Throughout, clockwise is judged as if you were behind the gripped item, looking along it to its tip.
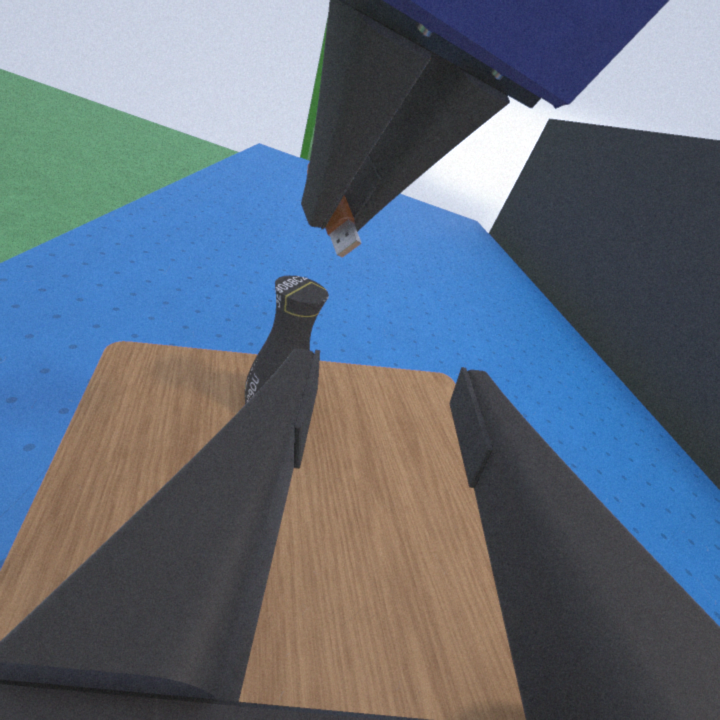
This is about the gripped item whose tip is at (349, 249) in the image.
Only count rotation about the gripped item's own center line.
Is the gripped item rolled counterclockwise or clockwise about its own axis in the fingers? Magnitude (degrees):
Counterclockwise, 23°
